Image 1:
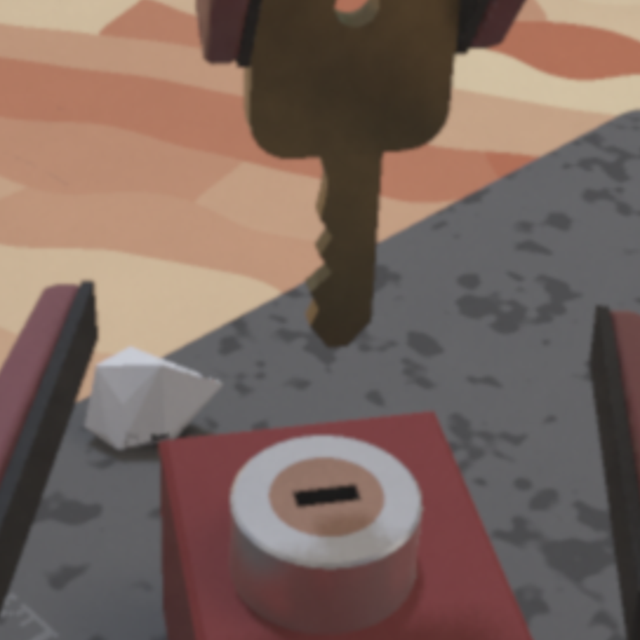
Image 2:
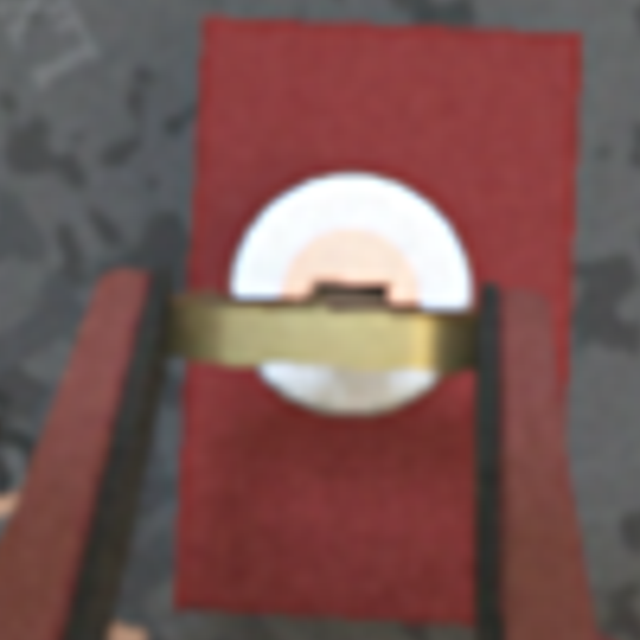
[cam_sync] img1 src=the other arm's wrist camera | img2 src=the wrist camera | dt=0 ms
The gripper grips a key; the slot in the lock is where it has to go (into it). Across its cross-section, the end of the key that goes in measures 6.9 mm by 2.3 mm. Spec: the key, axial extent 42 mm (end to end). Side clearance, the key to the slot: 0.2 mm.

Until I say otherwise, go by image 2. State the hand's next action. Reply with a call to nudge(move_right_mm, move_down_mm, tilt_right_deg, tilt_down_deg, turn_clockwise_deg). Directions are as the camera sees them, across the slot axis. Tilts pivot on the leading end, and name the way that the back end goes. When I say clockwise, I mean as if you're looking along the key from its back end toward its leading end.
nudge(0.0, 0.0, 0, 0, 0)
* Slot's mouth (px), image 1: (326, 496)
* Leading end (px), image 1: (335, 341)
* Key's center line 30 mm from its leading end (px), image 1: (348, 82)
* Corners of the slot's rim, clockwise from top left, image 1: (292, 491), (355, 484), (361, 500), (296, 508)
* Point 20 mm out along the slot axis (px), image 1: (334, 351)
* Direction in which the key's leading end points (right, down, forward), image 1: [-0.05, 0.85, 0.52]
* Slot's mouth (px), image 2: (350, 295)
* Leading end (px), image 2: (343, 306)
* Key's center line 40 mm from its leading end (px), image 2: (319, 337)
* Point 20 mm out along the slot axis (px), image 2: (343, 306)
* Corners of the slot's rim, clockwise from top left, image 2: (310, 278), (392, 282), (390, 312), (309, 308)
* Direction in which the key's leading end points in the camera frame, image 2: [0.04, 0.03, 1.00]
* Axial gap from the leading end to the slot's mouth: 21.4 mm
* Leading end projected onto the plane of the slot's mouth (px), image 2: (350, 295)
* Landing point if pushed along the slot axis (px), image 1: (326, 495)
